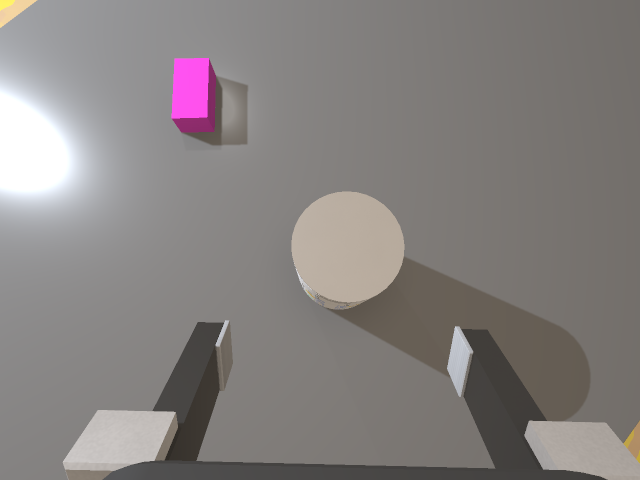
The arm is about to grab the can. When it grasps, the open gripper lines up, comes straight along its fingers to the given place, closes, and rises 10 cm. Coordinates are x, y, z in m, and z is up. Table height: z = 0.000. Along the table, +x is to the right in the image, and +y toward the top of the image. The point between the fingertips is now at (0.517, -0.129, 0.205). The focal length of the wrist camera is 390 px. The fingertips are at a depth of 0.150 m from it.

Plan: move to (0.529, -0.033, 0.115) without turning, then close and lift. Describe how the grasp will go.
It slips out as the fingers close.

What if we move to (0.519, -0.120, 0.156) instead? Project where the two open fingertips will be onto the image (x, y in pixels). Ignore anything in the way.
(257, 320) and (422, 324)

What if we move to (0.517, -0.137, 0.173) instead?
(245, 357) and (428, 362)
